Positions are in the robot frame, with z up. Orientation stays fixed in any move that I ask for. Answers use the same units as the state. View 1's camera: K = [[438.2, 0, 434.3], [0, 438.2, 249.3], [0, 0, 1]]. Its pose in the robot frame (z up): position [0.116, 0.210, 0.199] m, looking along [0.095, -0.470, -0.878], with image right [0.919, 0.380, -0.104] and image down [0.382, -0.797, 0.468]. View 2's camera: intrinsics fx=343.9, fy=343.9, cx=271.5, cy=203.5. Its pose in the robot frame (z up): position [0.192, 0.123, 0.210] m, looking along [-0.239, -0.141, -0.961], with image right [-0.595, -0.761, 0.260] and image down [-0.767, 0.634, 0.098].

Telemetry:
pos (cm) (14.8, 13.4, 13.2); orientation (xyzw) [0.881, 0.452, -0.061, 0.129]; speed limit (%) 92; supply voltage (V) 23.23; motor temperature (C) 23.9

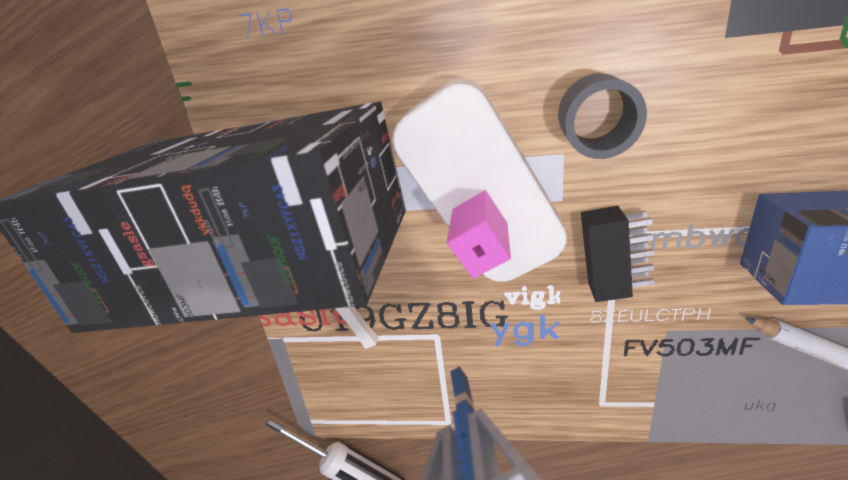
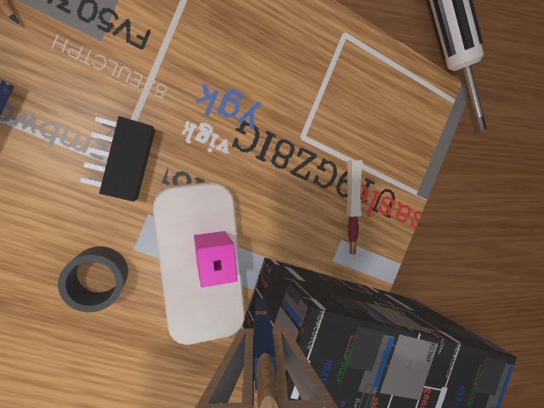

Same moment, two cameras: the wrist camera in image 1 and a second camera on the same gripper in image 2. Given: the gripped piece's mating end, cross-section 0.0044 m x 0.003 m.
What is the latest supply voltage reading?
23.23 V
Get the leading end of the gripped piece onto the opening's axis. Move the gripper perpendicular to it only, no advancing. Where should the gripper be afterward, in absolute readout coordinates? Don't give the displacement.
(14.9, 14.1, 13.2)
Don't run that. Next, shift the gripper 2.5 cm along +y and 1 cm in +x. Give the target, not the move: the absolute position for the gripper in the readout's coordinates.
(15.8, 15.9, 13.2)
